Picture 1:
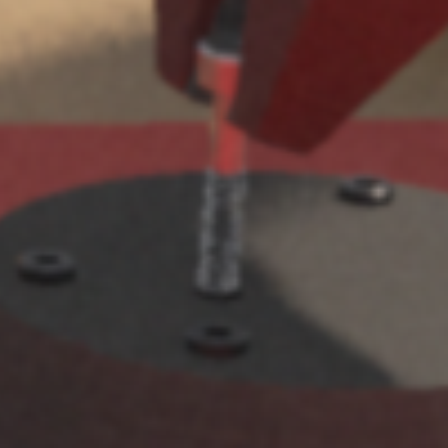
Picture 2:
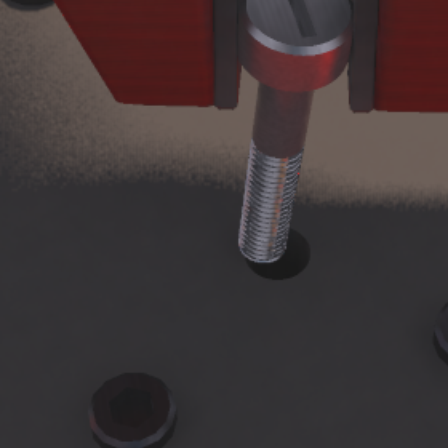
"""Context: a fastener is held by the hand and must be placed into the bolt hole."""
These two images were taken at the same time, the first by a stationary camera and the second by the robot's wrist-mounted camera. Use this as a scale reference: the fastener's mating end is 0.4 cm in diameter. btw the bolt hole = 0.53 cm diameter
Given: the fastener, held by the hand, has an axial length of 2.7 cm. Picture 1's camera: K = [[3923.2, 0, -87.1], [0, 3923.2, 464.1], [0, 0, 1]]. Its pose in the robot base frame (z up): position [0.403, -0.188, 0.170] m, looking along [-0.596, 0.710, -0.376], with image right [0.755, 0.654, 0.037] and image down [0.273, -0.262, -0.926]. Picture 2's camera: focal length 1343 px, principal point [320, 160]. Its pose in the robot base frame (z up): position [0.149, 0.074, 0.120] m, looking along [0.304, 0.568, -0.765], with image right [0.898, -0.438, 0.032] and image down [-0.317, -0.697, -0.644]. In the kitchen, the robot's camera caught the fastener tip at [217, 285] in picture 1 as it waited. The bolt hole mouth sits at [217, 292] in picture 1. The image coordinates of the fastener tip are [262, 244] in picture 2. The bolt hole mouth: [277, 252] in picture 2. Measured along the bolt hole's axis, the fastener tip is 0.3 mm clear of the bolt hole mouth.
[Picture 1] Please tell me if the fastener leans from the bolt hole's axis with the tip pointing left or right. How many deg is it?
left, 0.3°
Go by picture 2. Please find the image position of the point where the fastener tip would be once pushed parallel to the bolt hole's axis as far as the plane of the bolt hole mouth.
[262, 246]
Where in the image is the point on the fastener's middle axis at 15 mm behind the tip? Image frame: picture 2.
[280, 127]
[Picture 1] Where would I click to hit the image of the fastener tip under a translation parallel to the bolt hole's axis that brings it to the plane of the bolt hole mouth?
[217, 288]
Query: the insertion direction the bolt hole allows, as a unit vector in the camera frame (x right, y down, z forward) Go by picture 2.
[-0.03, 0.64, 0.76]
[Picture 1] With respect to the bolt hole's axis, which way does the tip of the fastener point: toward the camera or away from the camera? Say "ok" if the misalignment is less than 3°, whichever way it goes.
away
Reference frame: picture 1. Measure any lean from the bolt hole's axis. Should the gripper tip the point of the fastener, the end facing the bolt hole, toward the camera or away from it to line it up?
Toward the camera
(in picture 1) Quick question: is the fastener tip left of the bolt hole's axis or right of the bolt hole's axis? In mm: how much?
left, 0.1 mm
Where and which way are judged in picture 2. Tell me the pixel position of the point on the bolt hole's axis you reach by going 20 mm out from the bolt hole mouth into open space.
[279, 80]
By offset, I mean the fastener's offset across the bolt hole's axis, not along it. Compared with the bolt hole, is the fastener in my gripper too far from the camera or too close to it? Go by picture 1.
It's too far from the camera.
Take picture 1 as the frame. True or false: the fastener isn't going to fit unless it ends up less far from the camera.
True
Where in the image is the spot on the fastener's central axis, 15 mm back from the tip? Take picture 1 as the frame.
[227, 154]
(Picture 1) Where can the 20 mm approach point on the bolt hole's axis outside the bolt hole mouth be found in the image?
[230, 110]
